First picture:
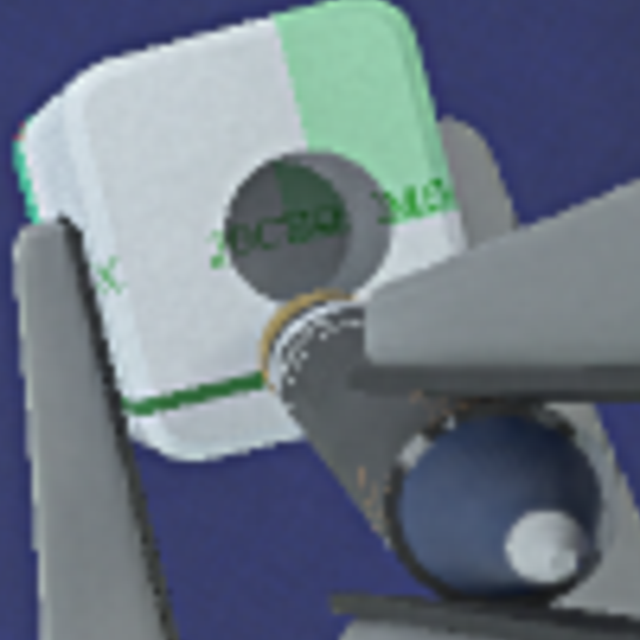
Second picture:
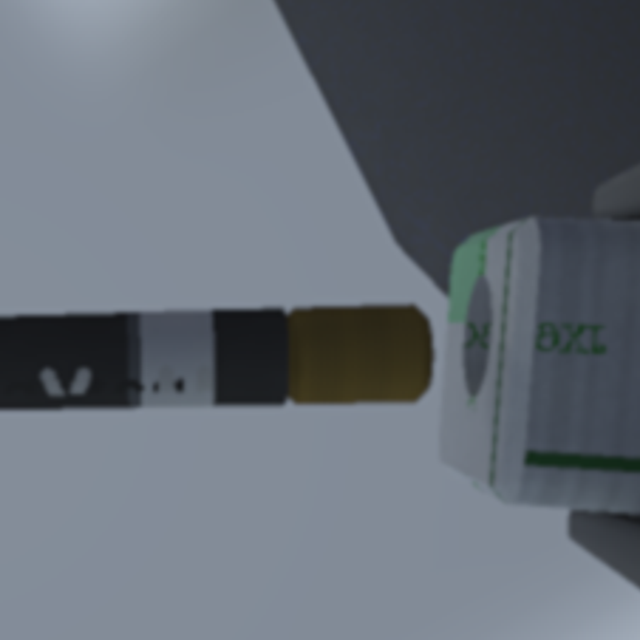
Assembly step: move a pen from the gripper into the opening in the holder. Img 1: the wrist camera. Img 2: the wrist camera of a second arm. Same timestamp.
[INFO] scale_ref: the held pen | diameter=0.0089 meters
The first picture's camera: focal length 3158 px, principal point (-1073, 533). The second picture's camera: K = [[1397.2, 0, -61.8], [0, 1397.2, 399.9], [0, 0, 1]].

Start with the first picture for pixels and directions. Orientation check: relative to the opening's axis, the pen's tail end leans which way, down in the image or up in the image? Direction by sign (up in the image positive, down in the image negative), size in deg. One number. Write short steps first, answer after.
Leading end at (323, 351)
50 mm back along its center line: (384, 404)
If it were straight, that would be at (453, 367)
The difference has a component of 38.2 px down in the image
At about 17.24 px/mm, that's 38.2 / 17.24 = 2.2 mm
Its tail end leans asin(2.2 / 50) = 3° that way, so its leading end points up in the image
=> -3
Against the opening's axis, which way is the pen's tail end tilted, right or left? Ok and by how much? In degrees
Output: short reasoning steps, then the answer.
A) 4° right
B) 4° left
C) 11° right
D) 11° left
Leading end at (323, 351)
50 mm back along its center line: (384, 404)
If it were straight, that would be at (453, 367)
The difference has a component of 67.6 px left
At about 18.78 px/mm, that's 67.6 / 18.78 = 3.6 mm
Its tail end leans asin(3.6 / 50) = 4° that way, so its leading end points right
=> B
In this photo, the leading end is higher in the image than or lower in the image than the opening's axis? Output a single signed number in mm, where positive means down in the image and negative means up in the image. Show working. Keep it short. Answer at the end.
Leading end at (323, 351), opening at (308, 228)
Gap along the axis ≈ 6.1 mm
Pushed straight in, it lands at (311, 350)
Its miss has a component of 121.7 px down in the image
Scale that way ≈ 13.41 px/mm
Offset = 121.7 / 13.41 = 9.1 mm
=> 9.1
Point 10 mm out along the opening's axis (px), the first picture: (328, 226)
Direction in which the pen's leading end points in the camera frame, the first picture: [0.34, -0.12, 0.93]
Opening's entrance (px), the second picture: (477, 336)
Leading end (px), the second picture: (425, 353)
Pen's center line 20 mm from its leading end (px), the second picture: (199, 358)
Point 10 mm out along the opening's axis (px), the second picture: (368, 330)
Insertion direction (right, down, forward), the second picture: [0.99, 0.06, -0.16]
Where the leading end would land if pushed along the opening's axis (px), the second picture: (497, 357)
